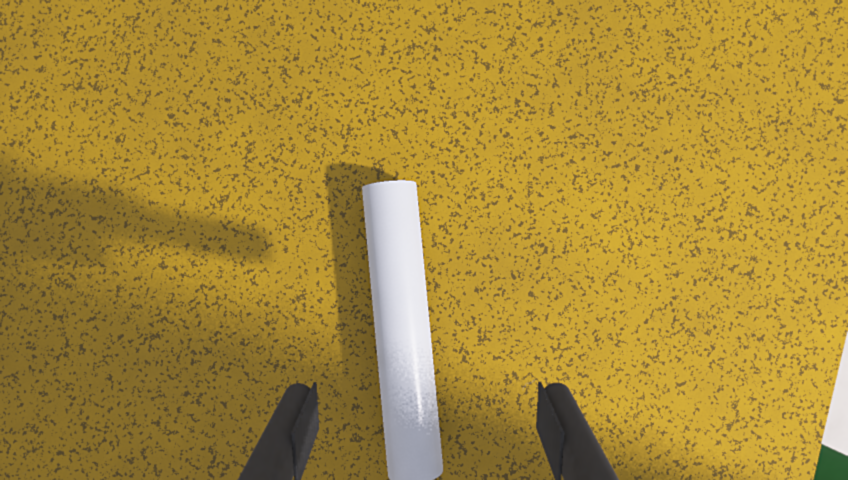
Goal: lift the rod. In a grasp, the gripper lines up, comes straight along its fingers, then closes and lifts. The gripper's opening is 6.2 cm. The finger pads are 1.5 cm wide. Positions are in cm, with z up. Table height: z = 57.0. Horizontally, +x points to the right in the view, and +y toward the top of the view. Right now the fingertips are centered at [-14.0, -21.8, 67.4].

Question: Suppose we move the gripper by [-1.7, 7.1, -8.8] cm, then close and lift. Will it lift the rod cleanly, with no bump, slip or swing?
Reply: Yes.
